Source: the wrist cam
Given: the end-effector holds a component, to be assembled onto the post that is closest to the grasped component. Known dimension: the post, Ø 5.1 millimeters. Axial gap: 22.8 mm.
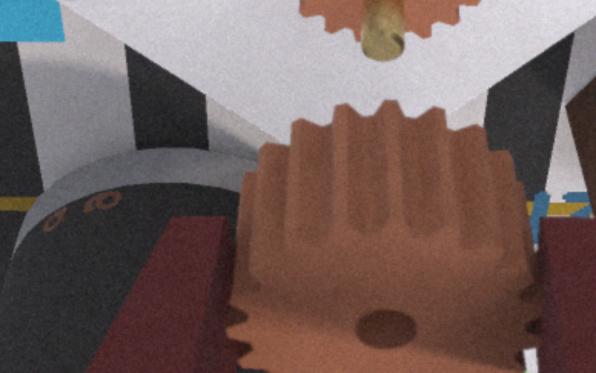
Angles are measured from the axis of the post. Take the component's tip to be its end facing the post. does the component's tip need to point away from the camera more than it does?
no
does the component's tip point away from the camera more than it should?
yes
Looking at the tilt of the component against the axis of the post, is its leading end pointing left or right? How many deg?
left, 2 degrees
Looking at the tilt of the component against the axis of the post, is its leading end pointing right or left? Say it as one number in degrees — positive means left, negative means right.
2
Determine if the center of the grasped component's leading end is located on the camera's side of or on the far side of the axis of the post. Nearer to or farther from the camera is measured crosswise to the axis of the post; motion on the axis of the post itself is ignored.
camera's side
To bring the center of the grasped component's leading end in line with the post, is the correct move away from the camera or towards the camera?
away
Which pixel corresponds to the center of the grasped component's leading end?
(381, 205)
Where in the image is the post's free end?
(382, 49)
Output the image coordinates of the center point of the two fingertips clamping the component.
(383, 257)
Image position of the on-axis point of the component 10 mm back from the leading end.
(384, 291)
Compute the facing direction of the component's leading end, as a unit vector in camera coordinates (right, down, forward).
[0.01, -0.54, 0.84]
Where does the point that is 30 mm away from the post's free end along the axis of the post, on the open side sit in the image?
(381, 276)
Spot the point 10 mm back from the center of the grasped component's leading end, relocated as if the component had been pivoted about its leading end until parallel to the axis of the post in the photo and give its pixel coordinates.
(380, 296)
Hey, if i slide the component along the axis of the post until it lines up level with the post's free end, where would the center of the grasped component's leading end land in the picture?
(382, 43)
